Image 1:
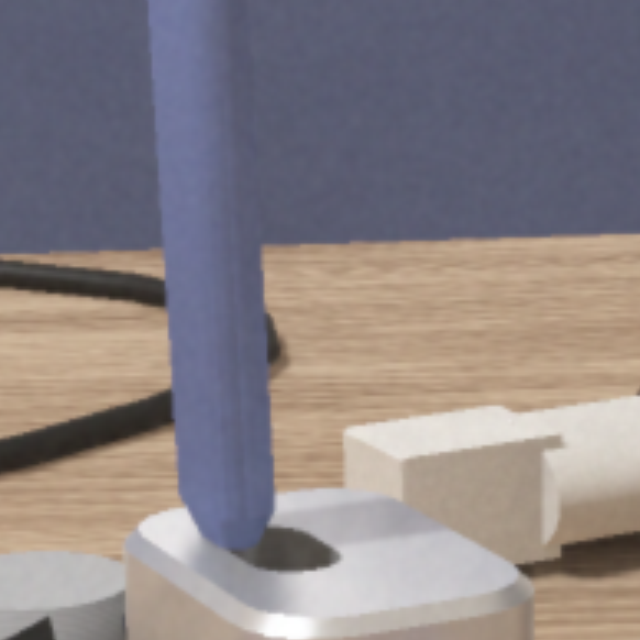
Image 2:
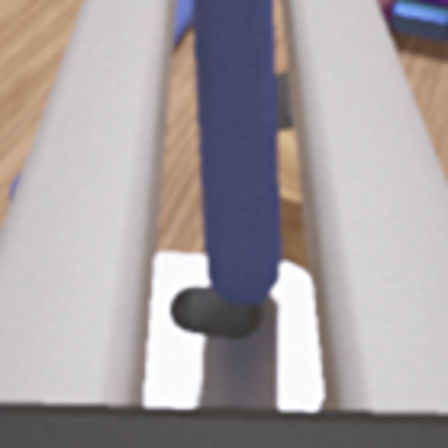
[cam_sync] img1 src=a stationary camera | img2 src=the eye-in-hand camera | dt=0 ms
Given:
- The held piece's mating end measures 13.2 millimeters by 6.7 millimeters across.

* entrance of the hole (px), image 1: [279, 548]
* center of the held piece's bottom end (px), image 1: [229, 537]
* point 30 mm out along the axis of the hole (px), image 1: [273, 253]
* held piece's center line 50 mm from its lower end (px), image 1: [200, 45]
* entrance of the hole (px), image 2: [214, 310]
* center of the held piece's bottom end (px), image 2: [244, 293]
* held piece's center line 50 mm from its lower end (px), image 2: [233, 31]
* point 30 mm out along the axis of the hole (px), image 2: [212, 162]
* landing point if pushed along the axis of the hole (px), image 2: [244, 295]
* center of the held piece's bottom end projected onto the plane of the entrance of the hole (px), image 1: [229, 540]
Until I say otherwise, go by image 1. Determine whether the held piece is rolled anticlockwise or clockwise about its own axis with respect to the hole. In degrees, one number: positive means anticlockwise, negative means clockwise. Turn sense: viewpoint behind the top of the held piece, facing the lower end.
3
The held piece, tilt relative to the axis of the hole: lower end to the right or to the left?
right
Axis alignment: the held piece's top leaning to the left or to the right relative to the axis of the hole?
left
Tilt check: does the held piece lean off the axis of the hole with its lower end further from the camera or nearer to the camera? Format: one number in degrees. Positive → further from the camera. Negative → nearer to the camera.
3
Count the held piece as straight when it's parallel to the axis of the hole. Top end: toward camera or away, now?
toward
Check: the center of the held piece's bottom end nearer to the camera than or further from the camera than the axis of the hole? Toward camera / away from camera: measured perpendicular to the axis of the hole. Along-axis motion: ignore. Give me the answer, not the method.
further
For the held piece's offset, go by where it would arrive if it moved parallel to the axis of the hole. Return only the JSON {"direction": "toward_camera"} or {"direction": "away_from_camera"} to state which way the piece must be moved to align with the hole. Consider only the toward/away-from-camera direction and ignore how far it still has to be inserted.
{"direction": "toward_camera"}
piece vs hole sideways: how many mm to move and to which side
5 mm, right
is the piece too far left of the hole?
yes
